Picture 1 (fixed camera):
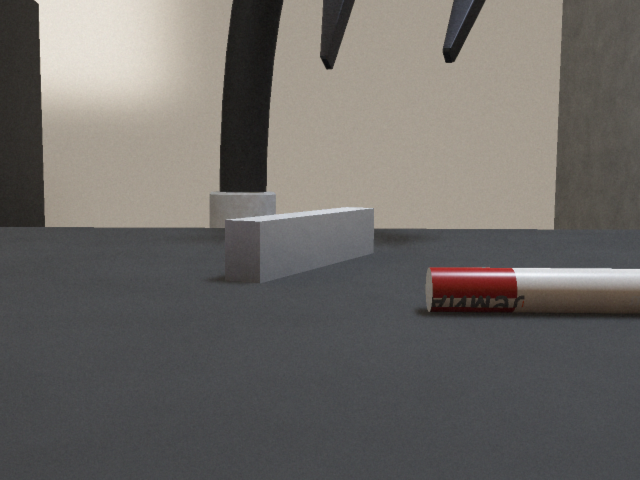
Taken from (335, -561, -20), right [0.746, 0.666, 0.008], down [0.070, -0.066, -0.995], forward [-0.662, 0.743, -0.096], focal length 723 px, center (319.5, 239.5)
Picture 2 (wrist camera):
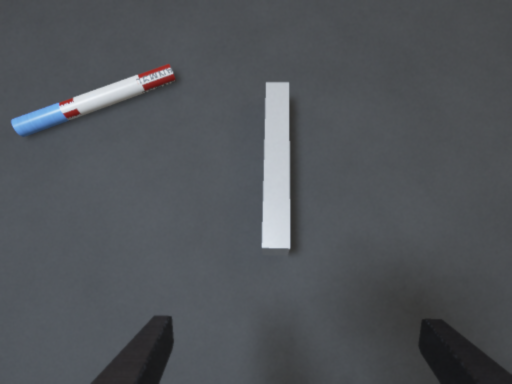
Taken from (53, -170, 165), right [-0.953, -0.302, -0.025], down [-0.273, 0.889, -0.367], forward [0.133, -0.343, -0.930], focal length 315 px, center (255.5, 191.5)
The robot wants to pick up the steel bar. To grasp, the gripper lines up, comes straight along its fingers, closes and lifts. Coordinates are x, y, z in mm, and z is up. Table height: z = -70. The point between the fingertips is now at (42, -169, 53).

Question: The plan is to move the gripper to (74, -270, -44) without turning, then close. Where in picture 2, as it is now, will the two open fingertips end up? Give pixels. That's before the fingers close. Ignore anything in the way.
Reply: (222, 167) and (331, 167)

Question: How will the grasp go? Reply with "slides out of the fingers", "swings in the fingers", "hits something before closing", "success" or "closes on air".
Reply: success

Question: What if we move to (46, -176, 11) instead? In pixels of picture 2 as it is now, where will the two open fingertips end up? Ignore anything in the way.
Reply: (194, 308) and (370, 310)

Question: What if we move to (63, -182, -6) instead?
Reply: (176, 286) and (329, 288)

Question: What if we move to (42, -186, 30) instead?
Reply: (203, 285) and (399, 287)

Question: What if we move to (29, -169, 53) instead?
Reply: (210, 343) and (462, 346)
